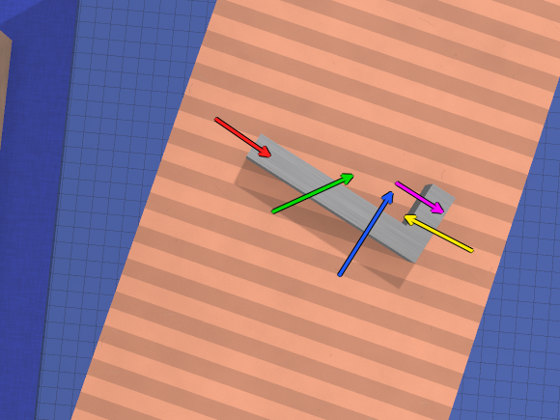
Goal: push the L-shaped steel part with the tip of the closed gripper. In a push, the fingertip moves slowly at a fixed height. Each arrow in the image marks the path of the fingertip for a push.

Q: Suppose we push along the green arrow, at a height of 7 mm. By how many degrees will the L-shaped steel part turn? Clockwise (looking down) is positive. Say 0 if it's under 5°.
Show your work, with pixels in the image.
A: The push goes from (273, 211) to (351, 176).
In the image, it goes mostly right.
The center of mass is at (354, 201).
The push's line passes above the center of mass.
Pushing right, above the center of mass, turns it clockwise.
Answer: 26
